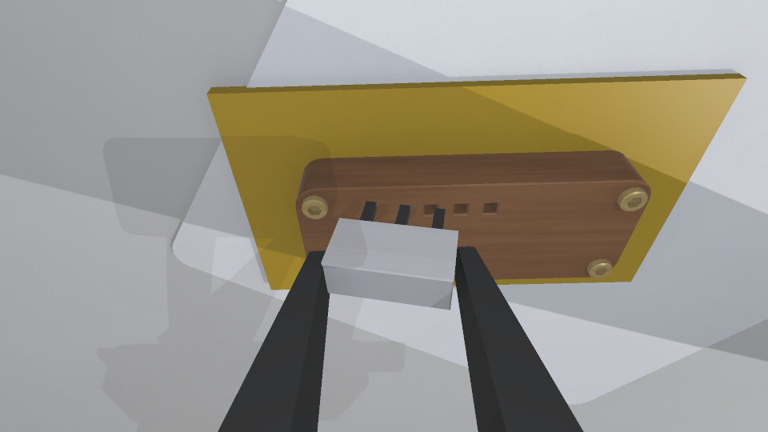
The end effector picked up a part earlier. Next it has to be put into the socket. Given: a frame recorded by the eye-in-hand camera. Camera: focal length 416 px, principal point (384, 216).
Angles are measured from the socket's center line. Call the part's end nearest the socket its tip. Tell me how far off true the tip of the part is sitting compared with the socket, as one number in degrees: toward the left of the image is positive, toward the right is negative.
-11°
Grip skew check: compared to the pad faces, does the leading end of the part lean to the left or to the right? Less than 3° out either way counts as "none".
Right
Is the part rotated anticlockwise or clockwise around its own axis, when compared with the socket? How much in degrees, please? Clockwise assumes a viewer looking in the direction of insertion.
0°
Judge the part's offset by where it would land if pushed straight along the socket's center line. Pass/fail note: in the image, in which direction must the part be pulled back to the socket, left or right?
Right
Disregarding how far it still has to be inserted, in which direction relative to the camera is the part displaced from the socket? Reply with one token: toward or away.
toward
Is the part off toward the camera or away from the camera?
toward the camera
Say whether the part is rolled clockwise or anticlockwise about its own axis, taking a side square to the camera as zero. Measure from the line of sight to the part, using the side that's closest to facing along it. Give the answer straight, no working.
Anticlockwise
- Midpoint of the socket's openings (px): (460, 209)
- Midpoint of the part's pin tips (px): (405, 208)
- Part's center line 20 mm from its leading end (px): (389, 274)
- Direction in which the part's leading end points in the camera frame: [0.19, -0.66, 0.73]
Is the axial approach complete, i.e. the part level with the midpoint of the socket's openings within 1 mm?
No
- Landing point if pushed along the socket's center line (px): (403, 180)
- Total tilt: 12°
